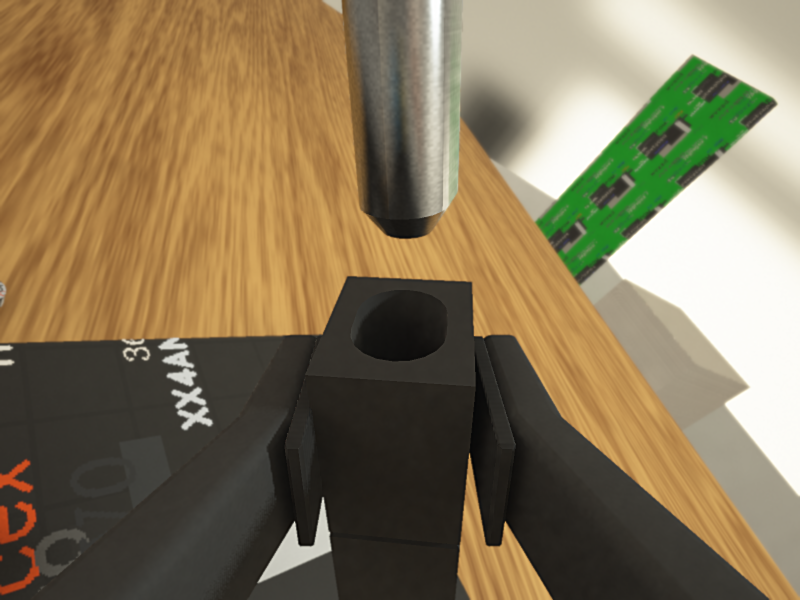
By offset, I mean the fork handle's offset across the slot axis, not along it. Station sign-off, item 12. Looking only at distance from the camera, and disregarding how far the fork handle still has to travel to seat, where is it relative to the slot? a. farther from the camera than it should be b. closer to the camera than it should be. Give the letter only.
b
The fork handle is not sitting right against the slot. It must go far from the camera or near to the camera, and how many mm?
Far from the camera, by 1.4 mm.
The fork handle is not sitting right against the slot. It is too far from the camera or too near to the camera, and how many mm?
Too near to the camera, by 1.4 mm.
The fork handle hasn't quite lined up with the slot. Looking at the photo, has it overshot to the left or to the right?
It has overshot to the right.
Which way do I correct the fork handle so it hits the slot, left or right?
left
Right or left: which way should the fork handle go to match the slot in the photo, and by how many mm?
Left, 1.6 mm
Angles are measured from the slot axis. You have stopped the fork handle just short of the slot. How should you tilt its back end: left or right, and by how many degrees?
Right, 2°
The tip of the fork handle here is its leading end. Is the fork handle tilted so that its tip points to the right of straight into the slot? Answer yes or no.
yes
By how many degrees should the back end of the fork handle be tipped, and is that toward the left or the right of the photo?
2°, toward the right.
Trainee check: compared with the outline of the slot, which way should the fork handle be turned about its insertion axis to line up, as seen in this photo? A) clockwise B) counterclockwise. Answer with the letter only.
B
